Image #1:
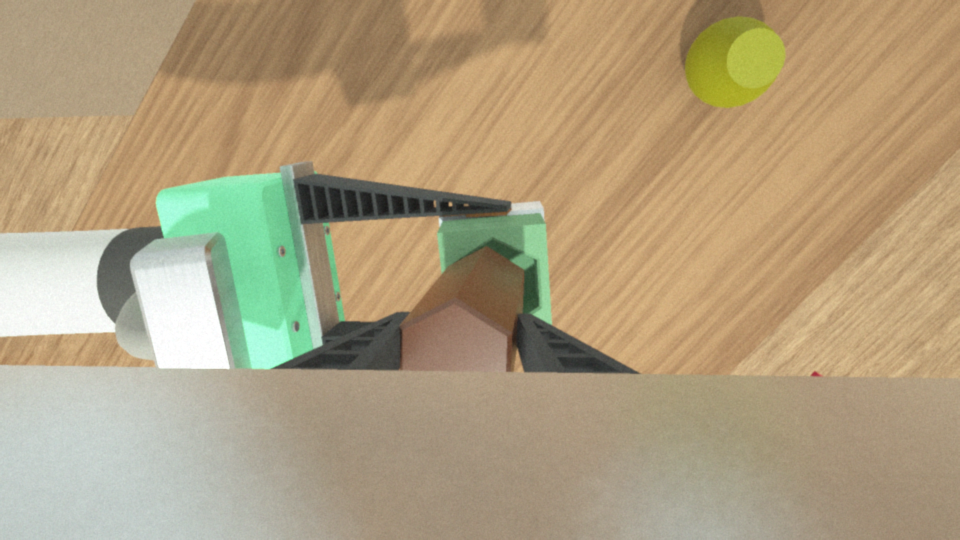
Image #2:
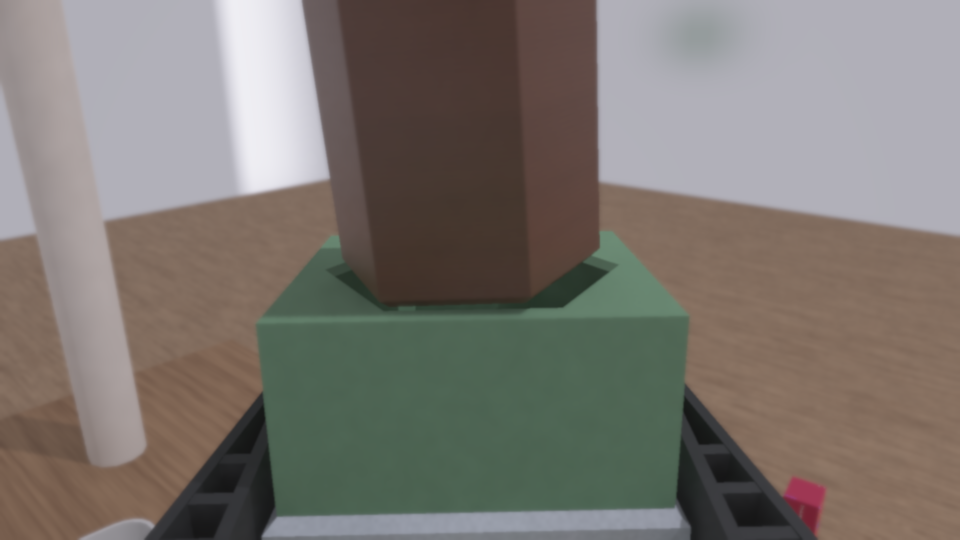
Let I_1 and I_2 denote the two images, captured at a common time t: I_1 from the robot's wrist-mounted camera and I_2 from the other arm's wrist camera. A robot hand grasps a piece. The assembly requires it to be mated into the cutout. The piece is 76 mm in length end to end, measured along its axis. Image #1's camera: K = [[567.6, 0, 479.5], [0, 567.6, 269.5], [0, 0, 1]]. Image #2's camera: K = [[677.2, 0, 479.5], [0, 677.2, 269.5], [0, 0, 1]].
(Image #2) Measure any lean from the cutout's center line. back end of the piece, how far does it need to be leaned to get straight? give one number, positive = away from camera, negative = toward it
+5°
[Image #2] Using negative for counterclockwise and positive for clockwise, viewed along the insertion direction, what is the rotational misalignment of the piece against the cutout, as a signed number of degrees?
+6°
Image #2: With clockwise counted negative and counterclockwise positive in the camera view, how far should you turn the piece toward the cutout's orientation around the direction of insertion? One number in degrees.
+6°
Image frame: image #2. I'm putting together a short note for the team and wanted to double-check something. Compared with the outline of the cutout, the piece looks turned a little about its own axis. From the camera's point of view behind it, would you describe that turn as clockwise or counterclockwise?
Clockwise
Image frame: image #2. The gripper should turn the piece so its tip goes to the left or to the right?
So the tip goes to the left.
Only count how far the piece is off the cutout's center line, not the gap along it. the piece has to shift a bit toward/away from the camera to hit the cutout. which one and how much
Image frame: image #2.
away, 4 mm
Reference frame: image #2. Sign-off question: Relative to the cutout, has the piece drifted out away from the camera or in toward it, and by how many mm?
In toward the camera, 4 mm
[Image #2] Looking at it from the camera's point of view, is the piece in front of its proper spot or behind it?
front
